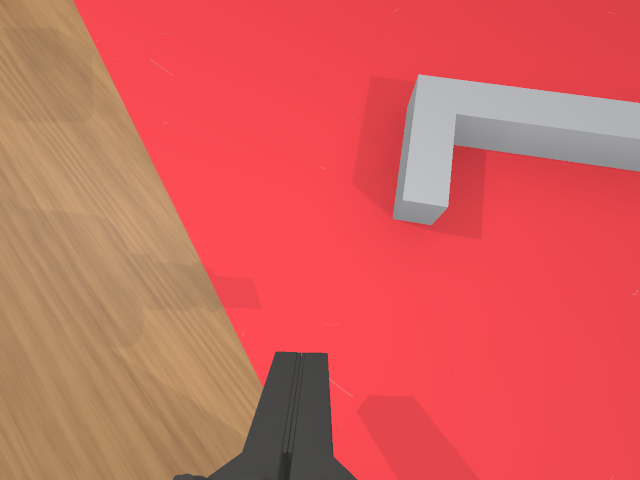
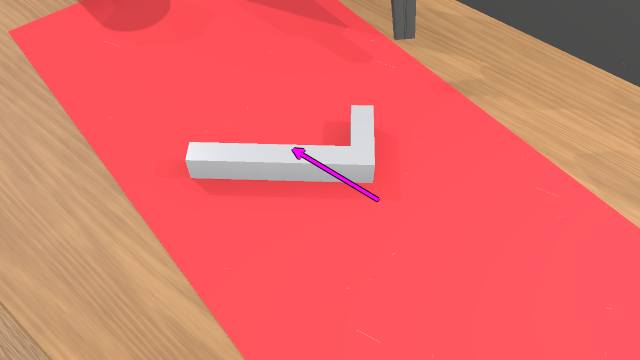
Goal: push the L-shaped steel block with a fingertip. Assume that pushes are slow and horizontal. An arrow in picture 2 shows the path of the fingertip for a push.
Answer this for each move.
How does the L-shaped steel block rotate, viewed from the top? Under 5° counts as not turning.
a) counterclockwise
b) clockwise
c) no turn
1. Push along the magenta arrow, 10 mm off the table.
a
